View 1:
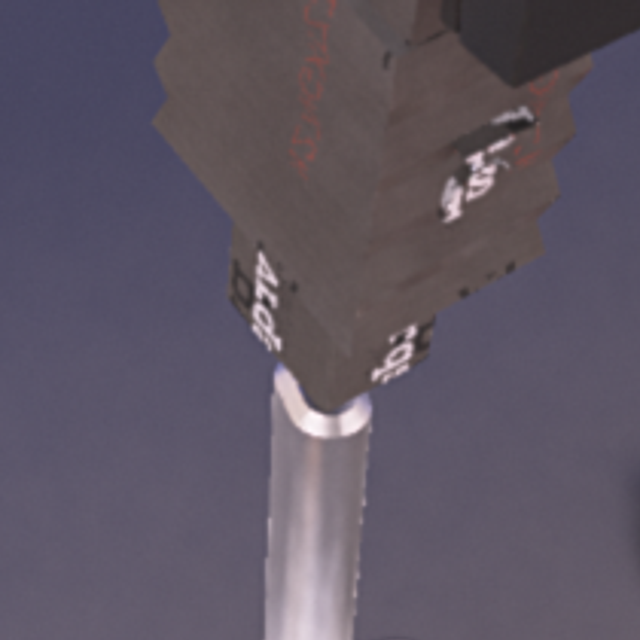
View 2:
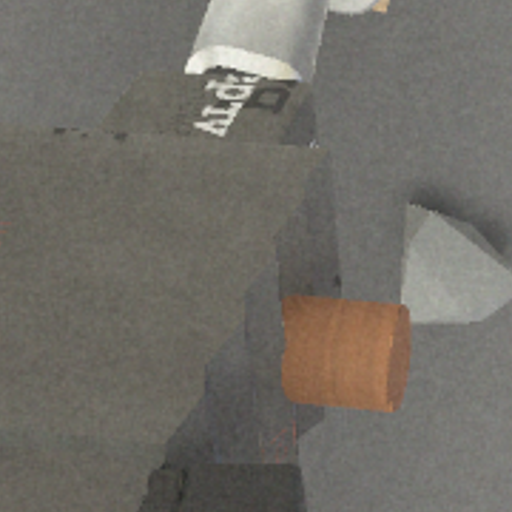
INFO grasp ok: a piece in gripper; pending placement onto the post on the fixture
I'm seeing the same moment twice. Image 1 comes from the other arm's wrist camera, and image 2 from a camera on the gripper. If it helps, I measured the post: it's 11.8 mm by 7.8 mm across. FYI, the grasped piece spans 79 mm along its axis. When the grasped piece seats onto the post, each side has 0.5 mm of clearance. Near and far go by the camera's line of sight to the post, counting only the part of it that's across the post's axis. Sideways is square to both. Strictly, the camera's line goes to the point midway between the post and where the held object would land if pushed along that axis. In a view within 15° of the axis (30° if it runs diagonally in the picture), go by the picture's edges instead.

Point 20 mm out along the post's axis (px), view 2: x=208, y=216
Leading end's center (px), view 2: x=232, y=133
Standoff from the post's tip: 7 mm

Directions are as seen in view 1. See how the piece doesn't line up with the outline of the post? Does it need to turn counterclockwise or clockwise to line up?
clockwise
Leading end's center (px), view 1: x=326, y=326
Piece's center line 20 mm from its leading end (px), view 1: x=347, y=176
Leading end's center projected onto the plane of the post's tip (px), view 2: x=244, y=95
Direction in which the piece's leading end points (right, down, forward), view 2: [0.15, -0.58, 0.80]

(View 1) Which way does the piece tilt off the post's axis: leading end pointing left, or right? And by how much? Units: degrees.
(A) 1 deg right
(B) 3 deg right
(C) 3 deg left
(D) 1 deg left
C
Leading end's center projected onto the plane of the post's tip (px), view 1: x=323, y=381
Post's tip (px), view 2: x=243, y=95
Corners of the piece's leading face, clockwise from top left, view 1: x=222, y=294, x=329, y=238, x=431, y=357, x=324, y=417
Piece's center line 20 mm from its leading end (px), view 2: x=155, y=254
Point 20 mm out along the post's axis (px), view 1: x=333, y=213

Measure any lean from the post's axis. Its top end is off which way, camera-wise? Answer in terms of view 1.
Toward the camera.

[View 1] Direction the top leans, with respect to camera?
Toward the camera.
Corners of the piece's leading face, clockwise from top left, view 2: x=138, y=67, x=313, y=79, x=323, y=197, x=158, y=183
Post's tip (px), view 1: x=323, y=381
